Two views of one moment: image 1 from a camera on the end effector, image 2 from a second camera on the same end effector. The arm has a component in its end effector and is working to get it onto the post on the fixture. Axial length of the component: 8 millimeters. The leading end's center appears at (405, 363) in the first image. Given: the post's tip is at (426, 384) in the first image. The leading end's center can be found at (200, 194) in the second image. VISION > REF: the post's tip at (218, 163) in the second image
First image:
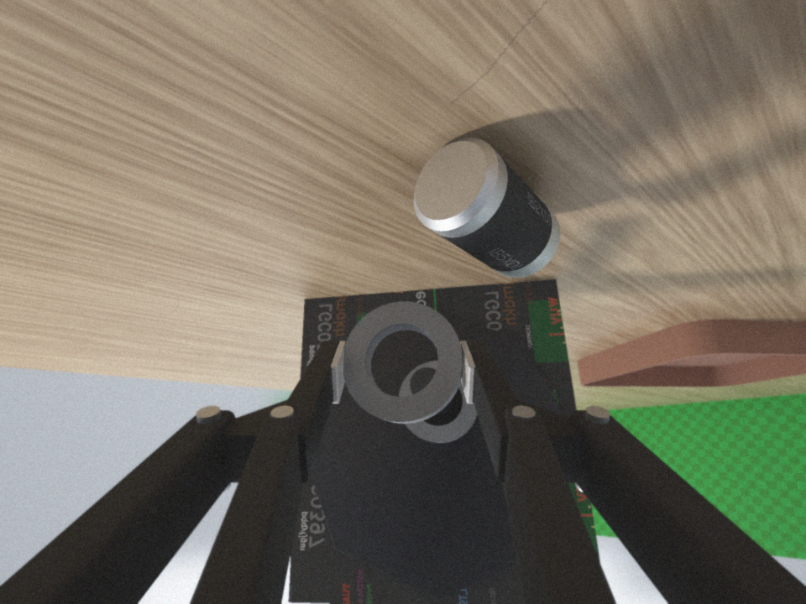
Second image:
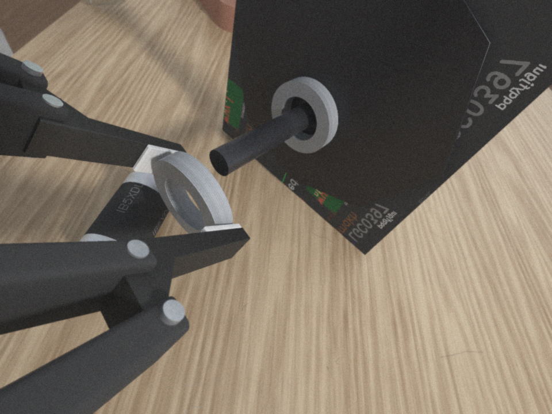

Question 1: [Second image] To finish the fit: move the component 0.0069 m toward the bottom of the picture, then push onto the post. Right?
No. That move goes the wrong way. Shift the component 0.0069 m toward the top of the picture. Then push it straight on.
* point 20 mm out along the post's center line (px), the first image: (419, 374)
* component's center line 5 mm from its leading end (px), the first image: (402, 360)
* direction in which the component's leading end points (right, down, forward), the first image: [0.17, 0.32, 0.93]
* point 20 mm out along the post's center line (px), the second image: (175, 187)
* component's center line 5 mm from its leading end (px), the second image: (189, 201)
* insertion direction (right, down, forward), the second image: [0.66, -0.51, 0.55]
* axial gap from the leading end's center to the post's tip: 0.0129 m
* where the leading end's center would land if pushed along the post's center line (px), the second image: (226, 179)
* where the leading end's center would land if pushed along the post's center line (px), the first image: (410, 371)
